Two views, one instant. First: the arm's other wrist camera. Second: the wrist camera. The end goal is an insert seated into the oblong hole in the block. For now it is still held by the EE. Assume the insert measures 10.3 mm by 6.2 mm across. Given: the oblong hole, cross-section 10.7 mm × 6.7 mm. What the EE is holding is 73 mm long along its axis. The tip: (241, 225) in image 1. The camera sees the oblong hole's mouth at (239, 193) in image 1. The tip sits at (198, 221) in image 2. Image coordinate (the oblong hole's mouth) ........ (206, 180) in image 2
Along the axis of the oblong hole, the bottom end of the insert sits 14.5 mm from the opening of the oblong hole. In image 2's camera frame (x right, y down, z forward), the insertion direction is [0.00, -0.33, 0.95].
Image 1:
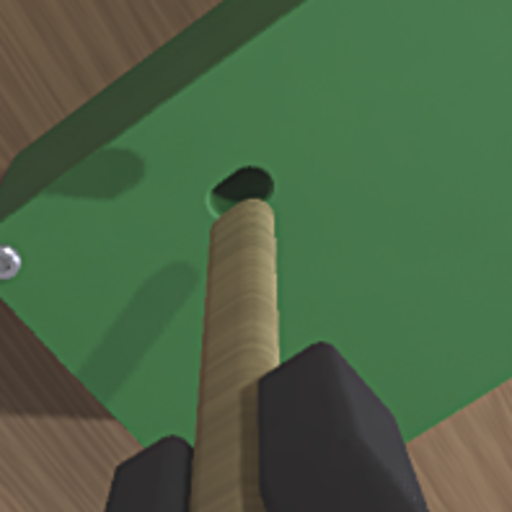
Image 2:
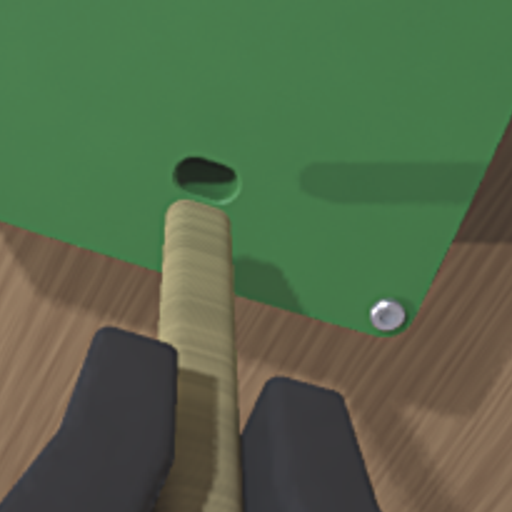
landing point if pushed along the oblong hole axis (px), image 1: (242, 186)
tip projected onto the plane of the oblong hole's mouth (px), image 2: (199, 182)
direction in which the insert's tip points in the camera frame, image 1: [0.00, -0.33, 0.95]
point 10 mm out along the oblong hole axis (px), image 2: (207, 207)
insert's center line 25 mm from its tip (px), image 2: (197, 305)
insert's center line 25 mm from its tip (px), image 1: (240, 309)
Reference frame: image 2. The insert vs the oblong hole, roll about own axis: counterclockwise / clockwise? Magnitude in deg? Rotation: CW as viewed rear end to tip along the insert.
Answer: 0 deg
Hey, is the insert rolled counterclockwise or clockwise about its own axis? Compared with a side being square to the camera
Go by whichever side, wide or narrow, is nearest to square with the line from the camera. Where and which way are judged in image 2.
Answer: clockwise
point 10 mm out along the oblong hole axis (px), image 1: (239, 220)
